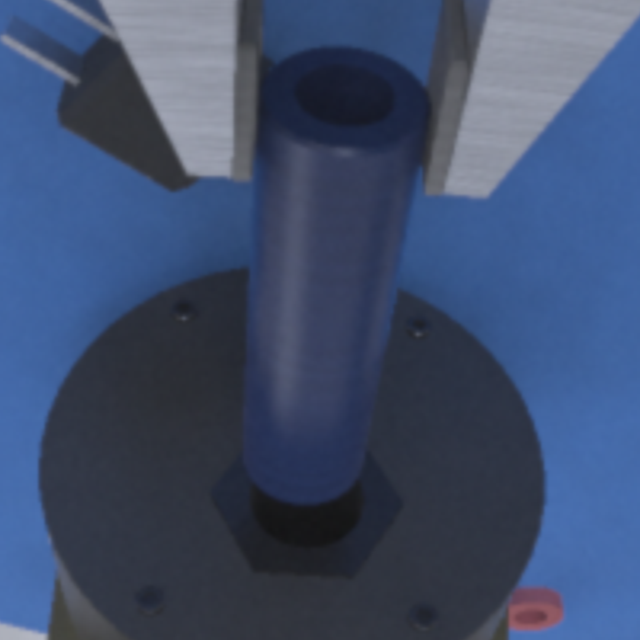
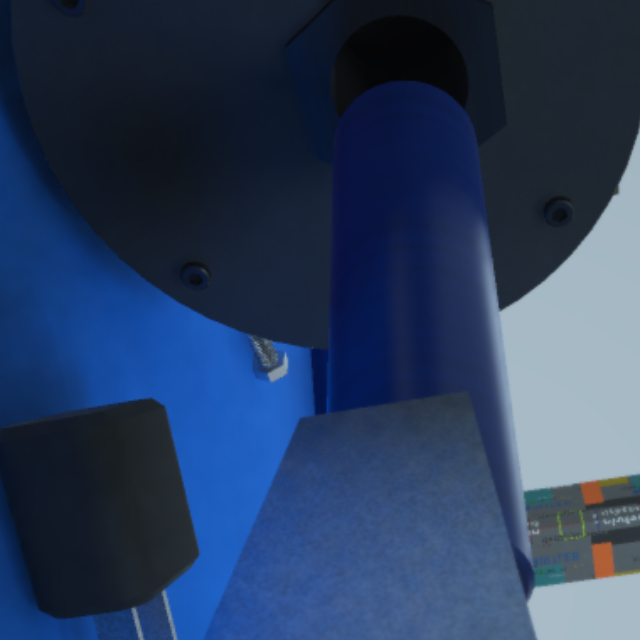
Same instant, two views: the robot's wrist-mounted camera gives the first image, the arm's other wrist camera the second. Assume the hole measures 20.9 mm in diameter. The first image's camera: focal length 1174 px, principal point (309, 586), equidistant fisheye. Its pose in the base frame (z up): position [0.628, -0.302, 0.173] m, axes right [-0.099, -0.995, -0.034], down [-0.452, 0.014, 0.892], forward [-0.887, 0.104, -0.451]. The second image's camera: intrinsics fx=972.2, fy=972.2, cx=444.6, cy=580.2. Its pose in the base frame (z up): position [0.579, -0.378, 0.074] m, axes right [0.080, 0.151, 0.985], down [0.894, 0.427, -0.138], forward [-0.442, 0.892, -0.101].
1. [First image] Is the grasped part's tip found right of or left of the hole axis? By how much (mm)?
1.6 mm left
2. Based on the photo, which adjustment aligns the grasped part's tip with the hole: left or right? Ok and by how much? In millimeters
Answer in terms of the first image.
1.6 mm right
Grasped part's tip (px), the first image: (303, 452)
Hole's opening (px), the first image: (307, 497)
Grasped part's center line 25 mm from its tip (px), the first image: (313, 363)
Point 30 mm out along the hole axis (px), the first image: (319, 401)
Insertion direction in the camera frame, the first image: [-0.07, 0.45, 0.89]
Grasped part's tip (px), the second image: (405, 152)
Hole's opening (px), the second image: (400, 88)
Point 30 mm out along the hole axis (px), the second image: (406, 203)
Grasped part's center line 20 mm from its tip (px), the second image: (409, 236)
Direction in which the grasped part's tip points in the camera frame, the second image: [-0.05, -0.81, 0.58]
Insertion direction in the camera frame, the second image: [-0.05, -0.81, 0.58]
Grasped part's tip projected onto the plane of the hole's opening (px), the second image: (402, 98)
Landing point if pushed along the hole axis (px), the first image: (298, 497)
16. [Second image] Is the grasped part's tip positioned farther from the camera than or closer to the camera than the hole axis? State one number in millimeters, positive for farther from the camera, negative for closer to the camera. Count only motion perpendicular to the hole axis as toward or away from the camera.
1.6
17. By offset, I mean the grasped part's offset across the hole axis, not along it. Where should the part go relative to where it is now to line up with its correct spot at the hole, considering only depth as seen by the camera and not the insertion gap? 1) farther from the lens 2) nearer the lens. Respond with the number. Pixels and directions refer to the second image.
2
